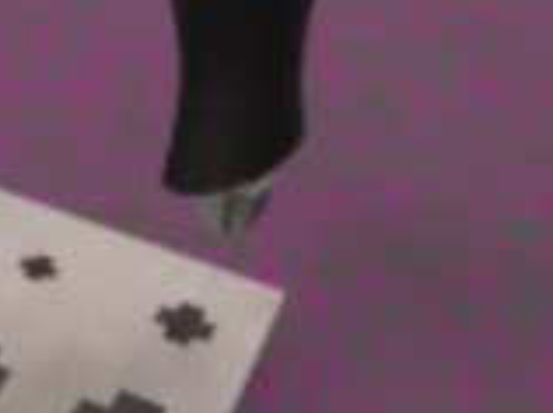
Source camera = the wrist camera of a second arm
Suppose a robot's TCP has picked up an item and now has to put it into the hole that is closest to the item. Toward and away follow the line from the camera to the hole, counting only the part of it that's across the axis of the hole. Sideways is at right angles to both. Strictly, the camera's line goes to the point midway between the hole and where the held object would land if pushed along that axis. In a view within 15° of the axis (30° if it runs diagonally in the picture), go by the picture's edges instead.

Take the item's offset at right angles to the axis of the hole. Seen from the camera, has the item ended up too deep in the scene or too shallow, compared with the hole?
Too shallow

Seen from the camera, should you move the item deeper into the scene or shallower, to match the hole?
Deeper

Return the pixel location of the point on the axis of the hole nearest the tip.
(215,217)

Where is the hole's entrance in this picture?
(184,323)

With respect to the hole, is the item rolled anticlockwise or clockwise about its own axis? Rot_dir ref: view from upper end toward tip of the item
Clockwise

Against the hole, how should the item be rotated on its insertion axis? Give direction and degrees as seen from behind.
Anticlockwise 20°

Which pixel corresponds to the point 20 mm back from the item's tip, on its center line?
(236,134)

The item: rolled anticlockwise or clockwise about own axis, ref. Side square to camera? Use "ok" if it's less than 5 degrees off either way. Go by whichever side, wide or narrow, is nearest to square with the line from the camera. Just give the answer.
Clockwise

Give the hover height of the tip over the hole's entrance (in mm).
29.5 mm

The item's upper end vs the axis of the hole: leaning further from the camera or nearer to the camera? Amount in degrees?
Further, 2 degrees

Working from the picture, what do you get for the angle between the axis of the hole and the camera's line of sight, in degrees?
47 degrees

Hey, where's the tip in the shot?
(228,227)

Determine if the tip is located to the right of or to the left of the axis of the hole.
Right

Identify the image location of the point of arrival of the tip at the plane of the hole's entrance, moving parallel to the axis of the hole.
(195,333)
